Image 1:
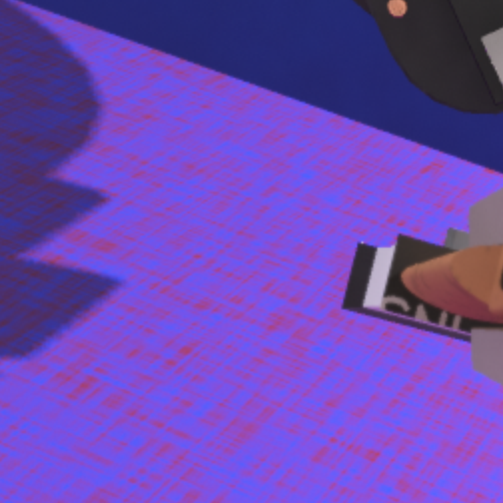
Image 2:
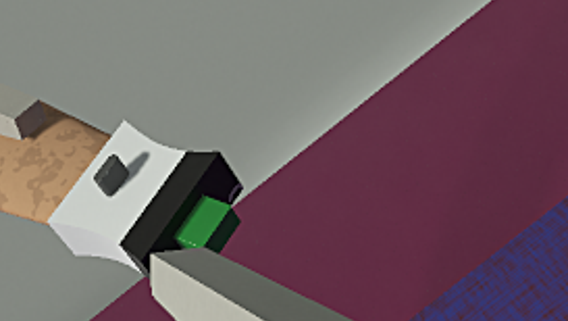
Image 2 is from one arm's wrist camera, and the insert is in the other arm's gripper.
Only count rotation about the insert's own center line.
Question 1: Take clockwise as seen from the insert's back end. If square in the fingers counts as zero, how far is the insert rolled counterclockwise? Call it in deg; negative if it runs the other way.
-15.9
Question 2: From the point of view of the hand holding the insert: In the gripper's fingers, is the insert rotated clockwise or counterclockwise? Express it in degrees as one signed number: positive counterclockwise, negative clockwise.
-15.9
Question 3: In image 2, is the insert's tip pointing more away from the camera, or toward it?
Toward
